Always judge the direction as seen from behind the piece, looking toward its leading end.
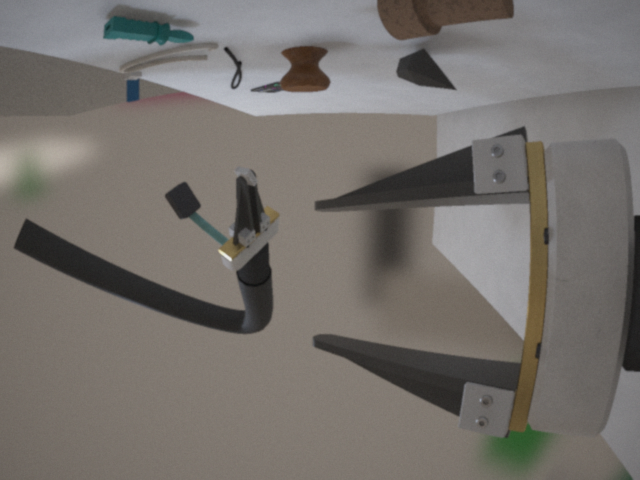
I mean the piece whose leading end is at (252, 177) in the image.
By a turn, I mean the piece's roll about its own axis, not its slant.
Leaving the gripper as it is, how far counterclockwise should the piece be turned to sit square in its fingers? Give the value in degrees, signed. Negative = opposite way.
+15
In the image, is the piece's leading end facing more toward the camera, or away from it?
toward
